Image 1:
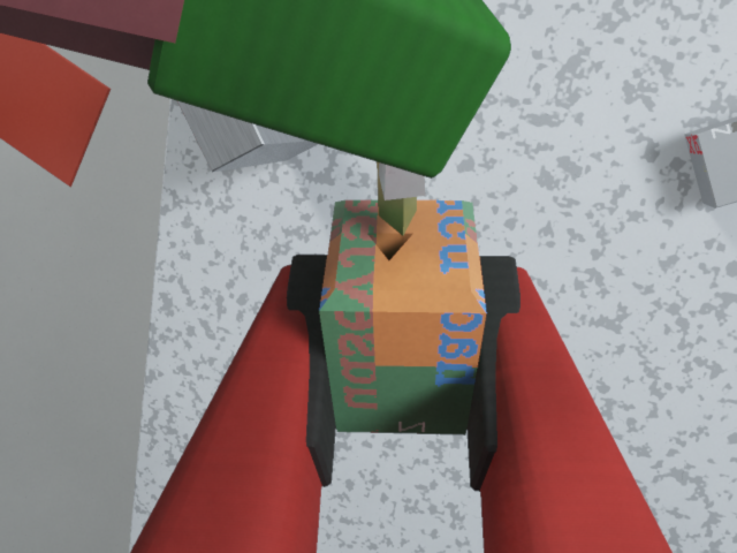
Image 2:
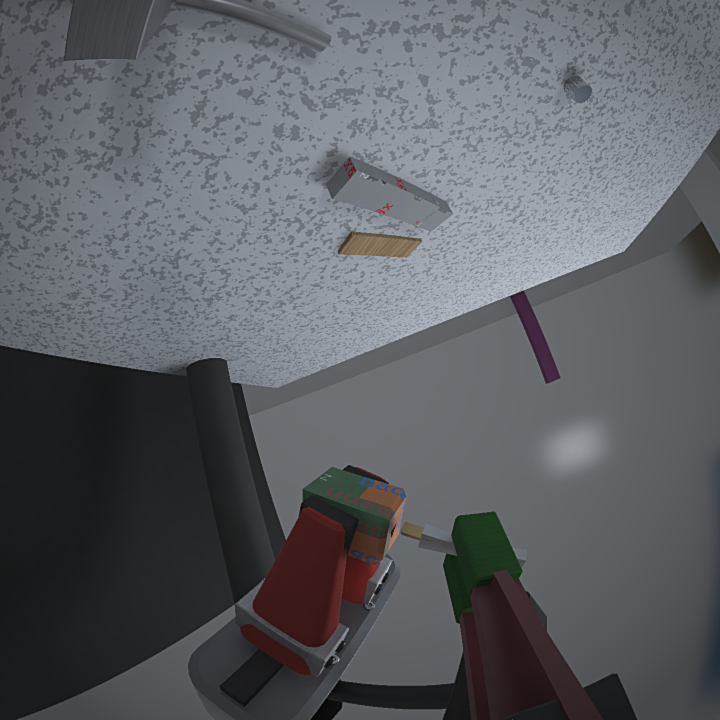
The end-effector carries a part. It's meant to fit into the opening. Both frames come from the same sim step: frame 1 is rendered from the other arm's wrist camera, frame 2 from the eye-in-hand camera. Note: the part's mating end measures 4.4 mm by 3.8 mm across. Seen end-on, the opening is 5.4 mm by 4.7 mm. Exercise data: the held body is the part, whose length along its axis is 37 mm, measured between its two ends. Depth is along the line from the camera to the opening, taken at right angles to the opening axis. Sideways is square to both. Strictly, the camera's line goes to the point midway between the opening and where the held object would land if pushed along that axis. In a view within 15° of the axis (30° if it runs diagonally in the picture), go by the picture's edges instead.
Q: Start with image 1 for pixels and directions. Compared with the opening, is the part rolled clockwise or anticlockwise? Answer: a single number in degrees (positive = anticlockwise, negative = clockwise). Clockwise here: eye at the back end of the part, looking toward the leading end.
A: 10
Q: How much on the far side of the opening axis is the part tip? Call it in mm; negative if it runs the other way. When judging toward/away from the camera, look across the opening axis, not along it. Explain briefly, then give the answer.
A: Image 1: leading end at (399, 221), opening at (389, 242)
Image 2: leading end at (402, 529), opening at (393, 531)
Let g be the gap along the axis, d the offset away from image 1's camera, and s the offset to the right in image 1
s ≈ 1.1 mm
In image 1 it looks 2.3 mm out along the axis: 0.74 g + 0.67 d - 0.01 s = 2.3
In image 2 it looks 2.3 mm out along the axis: 0.98 g - 0.12 d + 0.14 s = 2.3
Solving: g = 2.3 mm, d = 0.9 mm
Answer: 0.9
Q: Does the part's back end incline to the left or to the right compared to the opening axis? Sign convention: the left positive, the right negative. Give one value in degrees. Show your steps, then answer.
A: Leading end at (399, 221)
10 mm back along its center line: (399, 147)
If it were straight, that would be at (399, 145)
The difference has a component of 0.1 px to the right
At about 10.03 px/mm, that's 0.1 / 10.03 = 0.0 mm
Its back end leans asin(0.0 / 10) = 0° that way
Answer: 0
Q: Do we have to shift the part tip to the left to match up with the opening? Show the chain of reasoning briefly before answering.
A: Leading end at (399, 221), opening at (389, 242)
Gap along the axis ≈ 2.3 mm
Pushed straight in, it lands at (399, 237)
Its miss has a component of 9.5 px to the right
Scale that way ≈ 8.73 px/mm
Offset = 9.5 / 8.73 = 1.1 mm
Answer: yes
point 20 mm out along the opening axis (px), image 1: (387, 77)
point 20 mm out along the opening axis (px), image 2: (458, 549)
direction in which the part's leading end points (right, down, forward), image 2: [-0.90, -0.20, 0.40]
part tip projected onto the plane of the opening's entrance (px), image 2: (394, 526)
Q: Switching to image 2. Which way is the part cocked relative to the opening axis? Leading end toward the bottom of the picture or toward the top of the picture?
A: up
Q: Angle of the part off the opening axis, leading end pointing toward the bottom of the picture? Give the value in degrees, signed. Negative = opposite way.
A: -2
